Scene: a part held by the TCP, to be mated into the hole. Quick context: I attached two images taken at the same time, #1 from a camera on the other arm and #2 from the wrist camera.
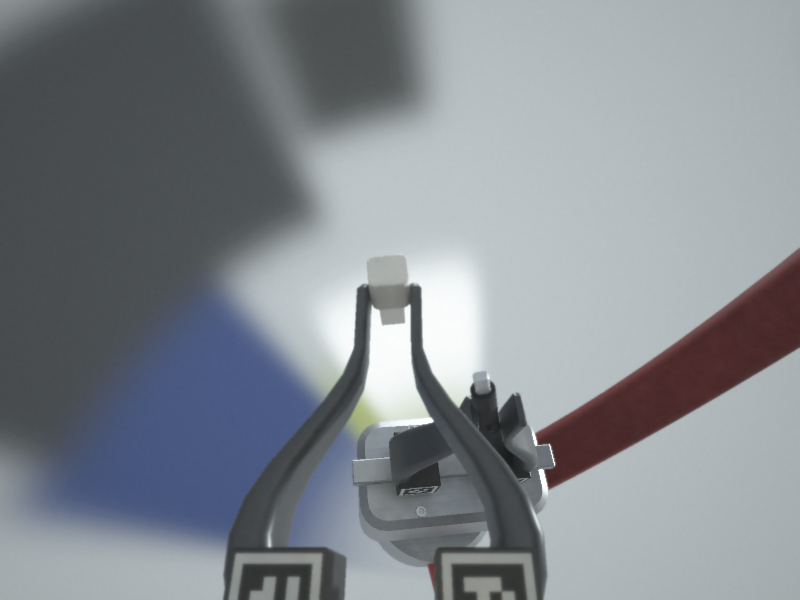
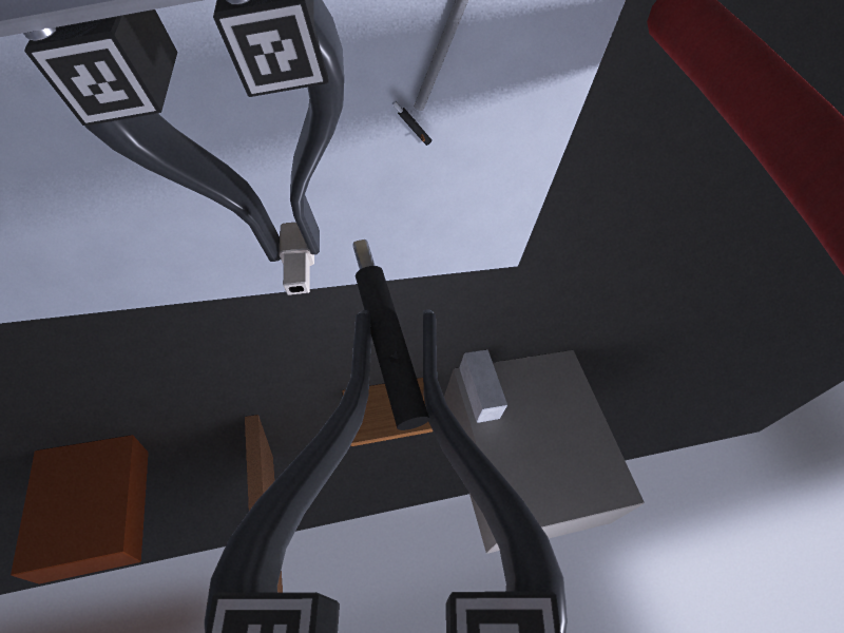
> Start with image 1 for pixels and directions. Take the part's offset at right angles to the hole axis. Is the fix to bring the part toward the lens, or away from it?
Away from the lens, 16 mm.
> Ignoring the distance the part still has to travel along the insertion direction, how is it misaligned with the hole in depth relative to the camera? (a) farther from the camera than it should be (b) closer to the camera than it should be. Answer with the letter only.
b
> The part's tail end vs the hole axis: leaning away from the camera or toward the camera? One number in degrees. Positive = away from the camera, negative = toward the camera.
2
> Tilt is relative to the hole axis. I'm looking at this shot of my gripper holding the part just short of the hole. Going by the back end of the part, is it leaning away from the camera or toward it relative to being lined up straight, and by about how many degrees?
Away from the camera, 2°
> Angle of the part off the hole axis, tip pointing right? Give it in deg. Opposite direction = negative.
-9
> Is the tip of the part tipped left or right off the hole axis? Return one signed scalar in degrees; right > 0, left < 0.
-9
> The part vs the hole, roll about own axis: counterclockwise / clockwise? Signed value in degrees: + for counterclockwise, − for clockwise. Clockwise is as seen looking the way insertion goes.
-1
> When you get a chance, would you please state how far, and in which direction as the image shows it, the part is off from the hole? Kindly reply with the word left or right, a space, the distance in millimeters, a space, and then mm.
right 25 mm
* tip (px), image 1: [480, 376]
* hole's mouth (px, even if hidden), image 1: [393, 316]
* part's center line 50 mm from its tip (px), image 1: [489, 424]
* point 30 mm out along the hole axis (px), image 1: [397, 358]
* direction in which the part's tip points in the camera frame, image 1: [-0.20, -0.48, -0.85]
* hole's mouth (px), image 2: [296, 289]
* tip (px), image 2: [360, 243]
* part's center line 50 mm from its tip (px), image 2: [409, 409]
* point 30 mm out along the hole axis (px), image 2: [294, 378]
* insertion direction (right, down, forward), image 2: [-0.12, -0.84, 0.54]
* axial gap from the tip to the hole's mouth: 2 mm
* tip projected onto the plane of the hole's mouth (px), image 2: [359, 238]
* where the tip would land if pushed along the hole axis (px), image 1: [481, 373]
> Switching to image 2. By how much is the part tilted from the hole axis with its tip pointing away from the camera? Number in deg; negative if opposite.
1
